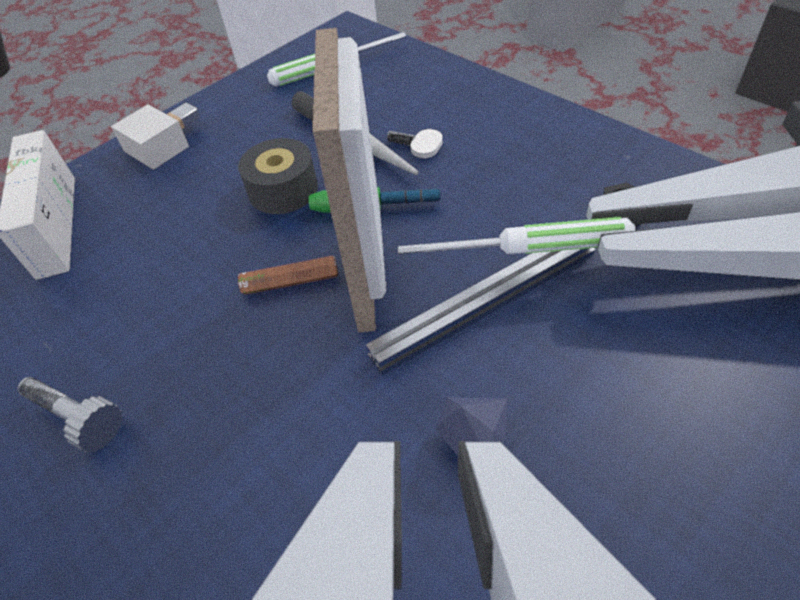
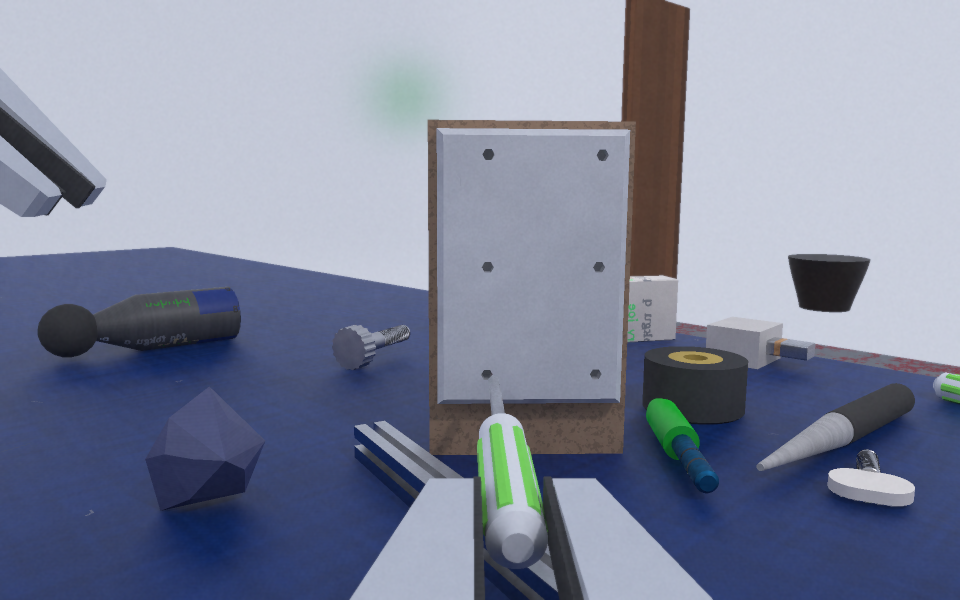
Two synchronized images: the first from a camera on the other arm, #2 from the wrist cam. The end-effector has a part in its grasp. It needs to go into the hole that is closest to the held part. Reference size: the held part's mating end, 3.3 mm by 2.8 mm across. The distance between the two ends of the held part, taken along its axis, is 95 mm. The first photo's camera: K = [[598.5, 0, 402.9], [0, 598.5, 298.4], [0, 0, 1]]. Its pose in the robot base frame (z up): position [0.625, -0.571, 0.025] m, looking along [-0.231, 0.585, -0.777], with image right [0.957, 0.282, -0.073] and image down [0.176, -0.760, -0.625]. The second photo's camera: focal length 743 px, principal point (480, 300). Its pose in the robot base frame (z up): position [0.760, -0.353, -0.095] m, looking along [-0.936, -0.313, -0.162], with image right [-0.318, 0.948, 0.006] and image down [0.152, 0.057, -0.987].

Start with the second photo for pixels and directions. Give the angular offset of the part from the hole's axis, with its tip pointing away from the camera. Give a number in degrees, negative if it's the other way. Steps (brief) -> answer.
Tip at (493, 380)
50 mm back along its center line: (502, 444)
If it were straight, that would be at (506, 441)
The difference has a component of 1.7 px away from the camera
At about 4.36 px/mm, that's 1.7 / 4.36 = 0.4 mm
Its back end leans asin(0.4 / 50) = 0° that way
Final answer: 0
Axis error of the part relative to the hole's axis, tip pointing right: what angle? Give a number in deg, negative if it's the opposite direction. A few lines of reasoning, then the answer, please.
Tip at (493, 380)
50 mm back along its center line: (502, 444)
If it were straight, that would be at (506, 441)
The difference has a component of 4.4 px left
At about 4.57 px/mm, that's 4.4 / 4.57 = 1.0 mm
Its back end leans asin(1.0 / 50) = 1° that way, so its tip points right
Final answer: 1
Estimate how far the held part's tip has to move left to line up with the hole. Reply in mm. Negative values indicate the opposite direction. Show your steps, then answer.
Tip at (493, 380), hole at (486, 374)
Gap along the axis ≈ 6.6 mm
Pushed straight in, it lands at (492, 374)
Its miss has a component of 5.1 px right
Scale that way ≈ 3.4 px/mm
Offset = 5.1 / 3.4 = 1.5 mm
Final answer: 1.5
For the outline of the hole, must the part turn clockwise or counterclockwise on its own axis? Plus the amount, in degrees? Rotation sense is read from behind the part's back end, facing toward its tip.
counterclockwise, 16°
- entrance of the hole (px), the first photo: (382, 255)
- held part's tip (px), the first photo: (398, 250)
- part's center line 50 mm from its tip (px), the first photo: (521, 239)
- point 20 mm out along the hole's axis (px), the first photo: (431, 250)
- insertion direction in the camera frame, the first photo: [-0.99, 0.11, 0.01]
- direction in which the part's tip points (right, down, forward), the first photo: [-1.00, 0.09, 0.01]
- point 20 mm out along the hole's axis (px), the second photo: (490, 394)
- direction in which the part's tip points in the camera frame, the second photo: [-0.02, -0.17, 0.98]
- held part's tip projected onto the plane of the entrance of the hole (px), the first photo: (382, 252)
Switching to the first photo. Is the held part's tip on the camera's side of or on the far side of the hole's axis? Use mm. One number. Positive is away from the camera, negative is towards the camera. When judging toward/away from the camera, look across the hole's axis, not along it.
0.9
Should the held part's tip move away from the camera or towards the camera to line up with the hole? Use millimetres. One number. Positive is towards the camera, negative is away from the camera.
0.9
